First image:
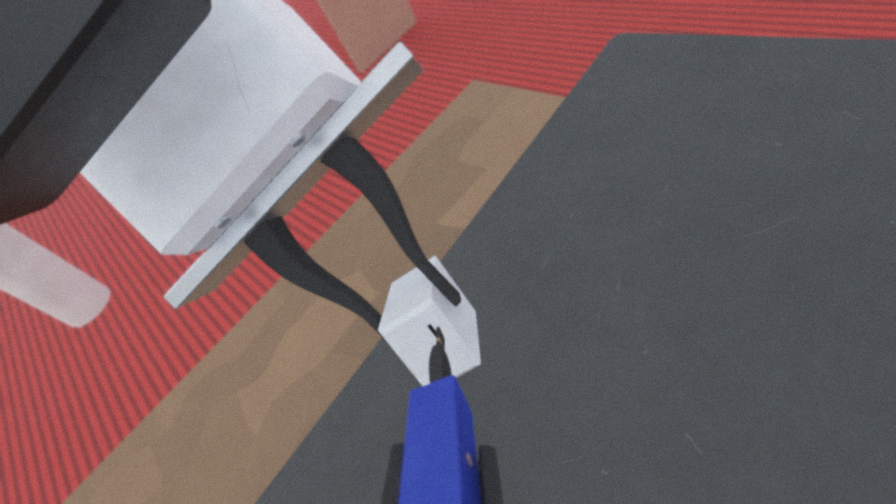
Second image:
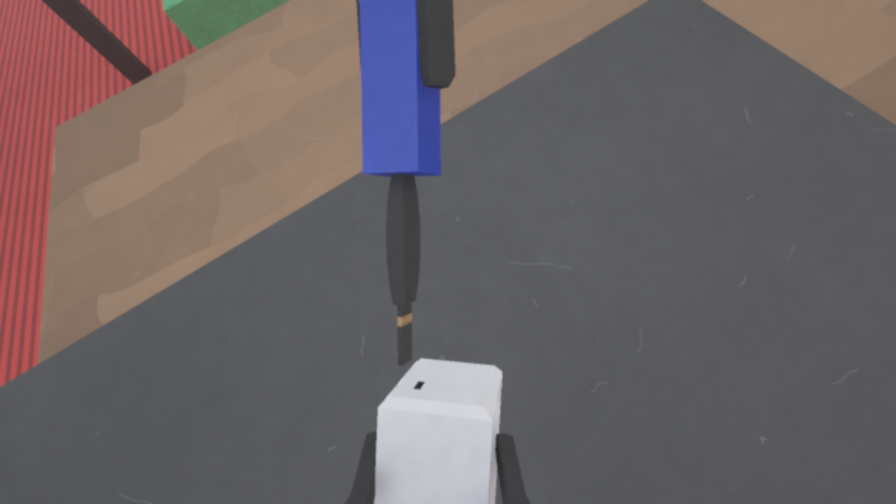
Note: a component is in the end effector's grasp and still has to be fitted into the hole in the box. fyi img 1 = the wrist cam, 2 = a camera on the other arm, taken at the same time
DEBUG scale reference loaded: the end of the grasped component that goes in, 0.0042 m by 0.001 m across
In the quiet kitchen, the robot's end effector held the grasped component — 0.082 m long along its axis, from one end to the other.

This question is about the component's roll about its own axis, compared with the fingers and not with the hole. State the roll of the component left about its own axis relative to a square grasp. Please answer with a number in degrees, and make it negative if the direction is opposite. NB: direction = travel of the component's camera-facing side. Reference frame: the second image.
-24
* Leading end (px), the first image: (440, 332)
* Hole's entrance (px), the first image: (432, 330)
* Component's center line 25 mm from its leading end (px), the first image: (440, 377)
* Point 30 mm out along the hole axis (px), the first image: (428, 389)
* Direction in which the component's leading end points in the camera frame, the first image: [-0.01, -0.28, 0.96]
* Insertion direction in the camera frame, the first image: [0.01, -0.33, 0.94]
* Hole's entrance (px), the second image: (419, 385)
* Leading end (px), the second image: (405, 362)
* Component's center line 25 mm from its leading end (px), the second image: (403, 232)
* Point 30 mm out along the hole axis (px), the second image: (426, 229)
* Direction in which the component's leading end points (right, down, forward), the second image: [0.01, 1.00, 0.08]
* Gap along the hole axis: 4.2 mm
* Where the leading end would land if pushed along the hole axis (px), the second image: (404, 383)
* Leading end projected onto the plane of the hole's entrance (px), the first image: (440, 325)

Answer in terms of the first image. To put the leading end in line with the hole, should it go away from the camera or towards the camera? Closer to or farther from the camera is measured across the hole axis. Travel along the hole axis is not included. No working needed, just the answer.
Away
